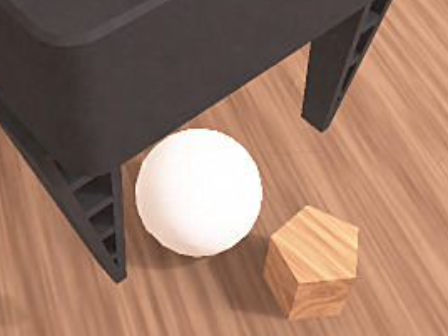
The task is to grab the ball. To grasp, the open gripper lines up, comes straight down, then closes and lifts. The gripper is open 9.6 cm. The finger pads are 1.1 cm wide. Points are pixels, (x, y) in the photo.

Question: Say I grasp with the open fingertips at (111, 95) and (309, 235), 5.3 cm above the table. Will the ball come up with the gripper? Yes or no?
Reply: No
